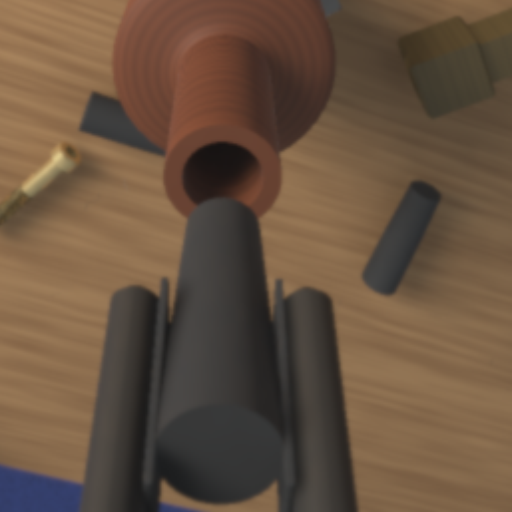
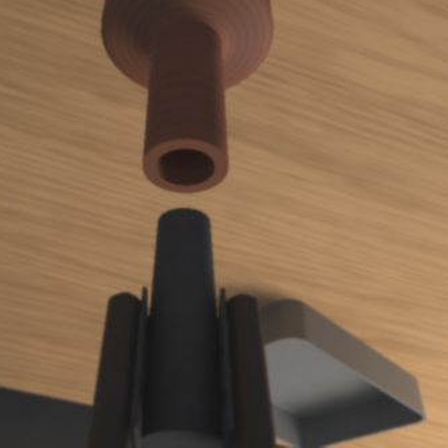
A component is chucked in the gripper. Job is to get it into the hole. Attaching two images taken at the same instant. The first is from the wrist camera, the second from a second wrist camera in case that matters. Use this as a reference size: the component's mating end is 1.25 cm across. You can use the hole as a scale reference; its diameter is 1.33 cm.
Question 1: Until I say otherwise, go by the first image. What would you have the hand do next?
It's lined up and straight, so guide it straight in.
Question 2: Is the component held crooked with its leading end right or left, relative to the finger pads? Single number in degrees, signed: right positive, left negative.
0
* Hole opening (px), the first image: [222, 178]
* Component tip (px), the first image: [222, 230]
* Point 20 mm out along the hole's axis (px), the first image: [221, 250]
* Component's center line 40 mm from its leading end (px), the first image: [219, 450]
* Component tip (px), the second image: [184, 222]
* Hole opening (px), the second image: [185, 167]
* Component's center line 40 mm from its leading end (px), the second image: [182, 438]
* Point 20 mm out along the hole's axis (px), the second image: [184, 246]
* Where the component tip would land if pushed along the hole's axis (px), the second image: [184, 167]
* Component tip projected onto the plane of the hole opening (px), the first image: [223, 179]
